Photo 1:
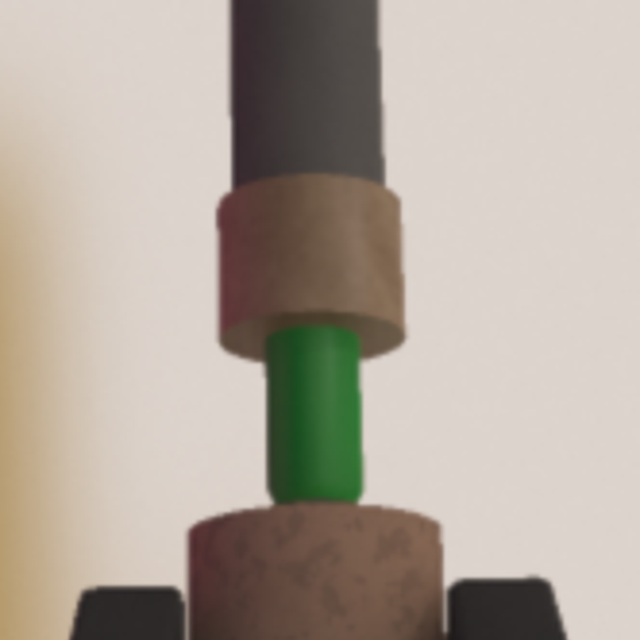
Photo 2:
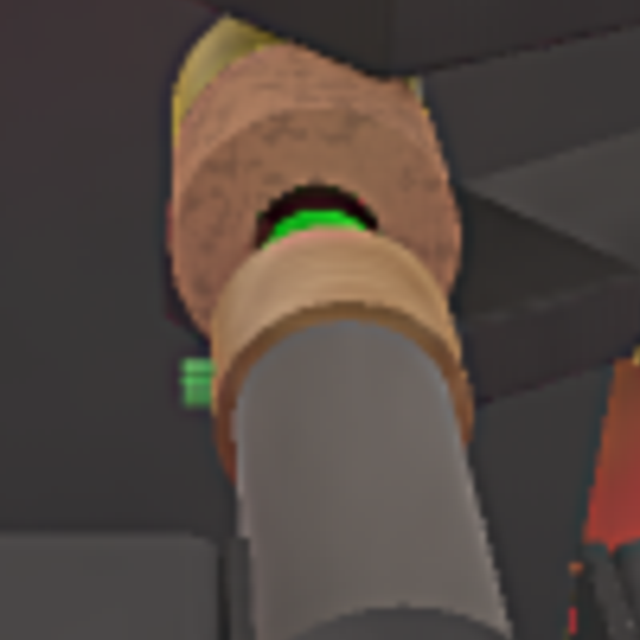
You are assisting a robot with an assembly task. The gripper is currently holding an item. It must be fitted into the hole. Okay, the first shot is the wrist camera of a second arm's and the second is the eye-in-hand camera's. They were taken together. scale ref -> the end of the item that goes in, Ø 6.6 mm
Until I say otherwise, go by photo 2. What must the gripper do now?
It's lined up and straight, so push it straight in.
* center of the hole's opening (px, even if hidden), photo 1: (313, 533)
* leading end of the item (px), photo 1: (316, 507)
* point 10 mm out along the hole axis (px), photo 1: (310, 390)
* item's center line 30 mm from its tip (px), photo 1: (306, 98)
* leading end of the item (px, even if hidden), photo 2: (317, 255)
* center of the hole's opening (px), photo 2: (315, 247)
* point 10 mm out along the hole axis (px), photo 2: (324, 315)
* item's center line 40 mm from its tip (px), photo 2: (372, 612)
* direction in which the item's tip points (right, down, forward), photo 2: [-0.01, -0.48, 0.88]
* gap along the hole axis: 2 mm
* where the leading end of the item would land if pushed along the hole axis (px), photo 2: (315, 244)
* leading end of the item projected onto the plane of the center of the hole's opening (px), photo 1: (316, 532)
